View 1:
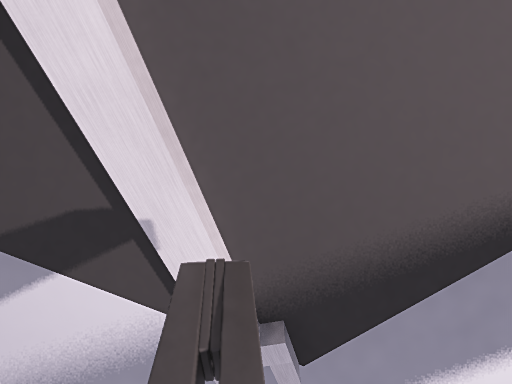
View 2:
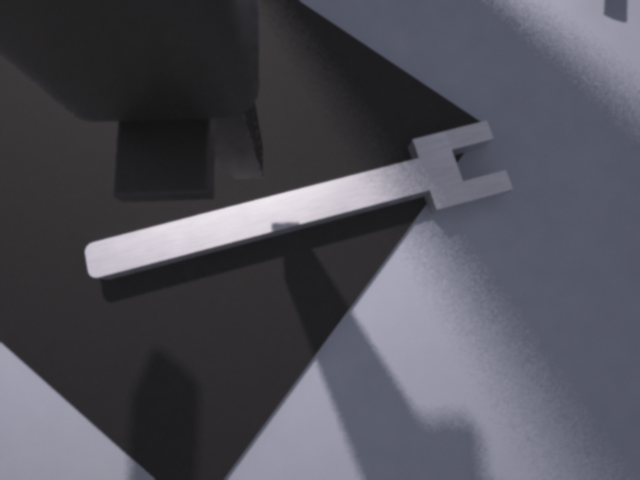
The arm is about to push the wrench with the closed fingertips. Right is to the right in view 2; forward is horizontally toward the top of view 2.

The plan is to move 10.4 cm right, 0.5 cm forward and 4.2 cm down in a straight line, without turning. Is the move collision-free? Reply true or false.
false
